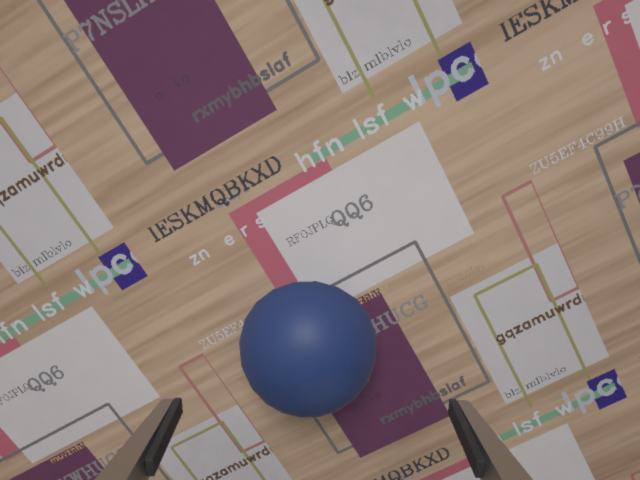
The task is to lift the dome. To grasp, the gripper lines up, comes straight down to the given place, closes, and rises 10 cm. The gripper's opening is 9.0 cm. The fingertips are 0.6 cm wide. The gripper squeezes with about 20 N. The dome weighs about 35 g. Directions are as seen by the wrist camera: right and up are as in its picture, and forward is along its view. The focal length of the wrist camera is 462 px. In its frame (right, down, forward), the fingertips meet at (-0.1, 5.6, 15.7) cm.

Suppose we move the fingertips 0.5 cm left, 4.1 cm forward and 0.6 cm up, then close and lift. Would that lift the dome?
Yes.

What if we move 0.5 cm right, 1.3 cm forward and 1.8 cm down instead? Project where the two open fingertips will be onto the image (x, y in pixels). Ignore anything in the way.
(207, 441) and (453, 442)
